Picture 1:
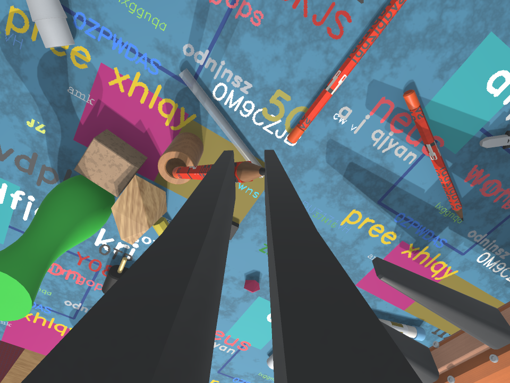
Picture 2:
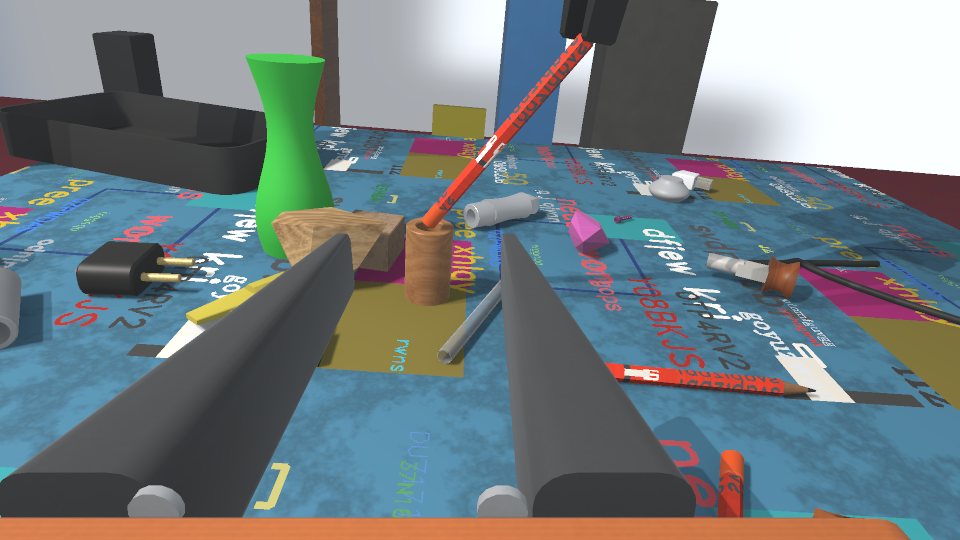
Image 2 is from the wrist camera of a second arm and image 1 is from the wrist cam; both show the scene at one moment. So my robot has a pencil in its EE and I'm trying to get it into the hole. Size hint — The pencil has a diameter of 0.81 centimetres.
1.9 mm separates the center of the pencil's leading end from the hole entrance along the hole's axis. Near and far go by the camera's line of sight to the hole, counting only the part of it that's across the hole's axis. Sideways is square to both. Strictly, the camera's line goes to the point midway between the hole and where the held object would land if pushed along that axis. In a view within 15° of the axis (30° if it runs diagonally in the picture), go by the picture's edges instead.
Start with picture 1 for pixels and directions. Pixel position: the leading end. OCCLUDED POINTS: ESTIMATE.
(178, 172)
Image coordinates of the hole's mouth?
(175, 168)
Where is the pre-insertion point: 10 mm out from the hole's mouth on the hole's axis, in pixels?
(172, 174)
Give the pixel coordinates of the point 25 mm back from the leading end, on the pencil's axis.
(186, 172)
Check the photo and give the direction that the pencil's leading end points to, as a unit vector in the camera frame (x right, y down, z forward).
[-0.42, -0.05, 0.90]
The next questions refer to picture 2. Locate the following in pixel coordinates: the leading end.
(427, 224)
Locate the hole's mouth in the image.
(430, 225)
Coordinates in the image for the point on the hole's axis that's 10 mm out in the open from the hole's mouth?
(431, 207)
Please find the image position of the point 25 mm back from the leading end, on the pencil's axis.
(455, 191)
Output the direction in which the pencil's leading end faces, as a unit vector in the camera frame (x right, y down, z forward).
[-0.62, 0.62, 0.48]
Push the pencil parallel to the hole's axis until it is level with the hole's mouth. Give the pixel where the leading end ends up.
(427, 227)
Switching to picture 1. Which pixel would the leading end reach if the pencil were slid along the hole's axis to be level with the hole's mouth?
(178, 171)
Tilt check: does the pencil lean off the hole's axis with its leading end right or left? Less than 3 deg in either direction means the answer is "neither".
left
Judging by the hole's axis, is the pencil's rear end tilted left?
no
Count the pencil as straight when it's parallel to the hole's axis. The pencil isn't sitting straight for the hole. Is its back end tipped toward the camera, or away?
Toward
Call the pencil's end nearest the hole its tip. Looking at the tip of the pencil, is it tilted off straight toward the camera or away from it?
Away
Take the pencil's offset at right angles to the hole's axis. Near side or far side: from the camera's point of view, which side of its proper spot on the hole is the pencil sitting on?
Far side
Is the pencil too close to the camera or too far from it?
Too far
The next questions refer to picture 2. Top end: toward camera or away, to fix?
away
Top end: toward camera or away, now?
toward
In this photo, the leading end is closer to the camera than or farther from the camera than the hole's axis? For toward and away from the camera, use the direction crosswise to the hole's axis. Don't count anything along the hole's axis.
closer
